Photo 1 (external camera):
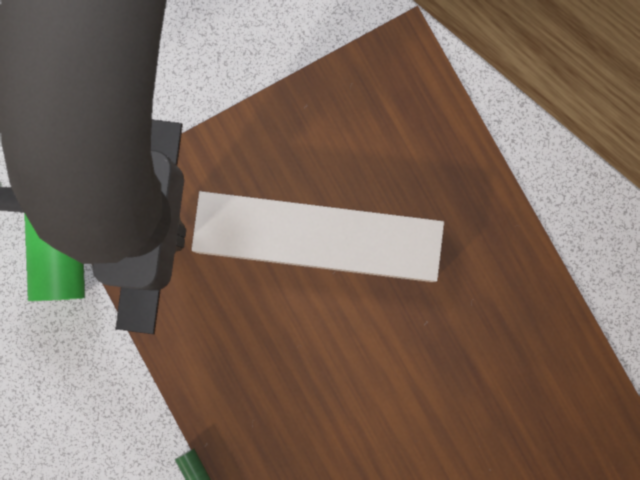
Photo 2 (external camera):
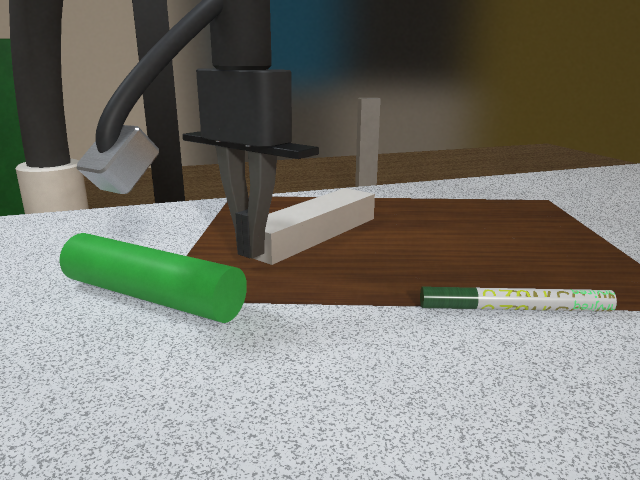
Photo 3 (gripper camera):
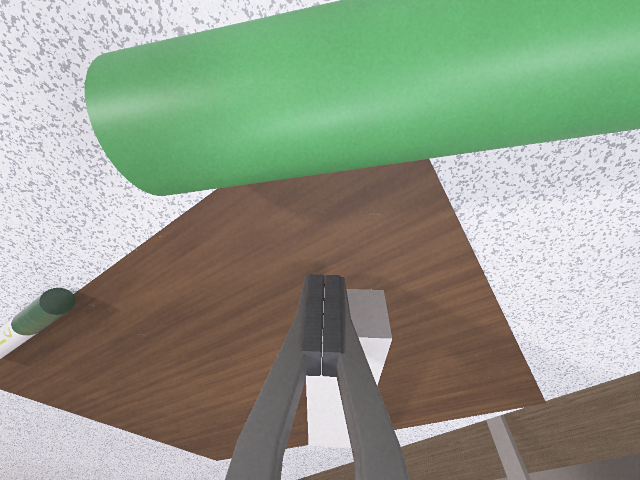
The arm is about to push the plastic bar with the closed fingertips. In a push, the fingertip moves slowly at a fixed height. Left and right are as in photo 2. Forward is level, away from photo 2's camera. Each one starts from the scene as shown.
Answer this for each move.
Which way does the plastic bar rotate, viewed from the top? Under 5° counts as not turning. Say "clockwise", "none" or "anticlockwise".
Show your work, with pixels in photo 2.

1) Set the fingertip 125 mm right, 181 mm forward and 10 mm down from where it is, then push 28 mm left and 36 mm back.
Center of mass: [313, 221]
Path: [372, 206] to [351, 215]
The line of the push goes through the center of mass.
That leaves almost no lever to turn it.
Answer: none

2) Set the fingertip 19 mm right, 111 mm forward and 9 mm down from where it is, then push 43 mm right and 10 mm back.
Center of mass: [313, 221]
Path: [281, 223] to [320, 226]
Looking along the push, its line passes 14 mm left of the center of mass.
Pushing on the left turns it clockwise.
Answer: clockwise
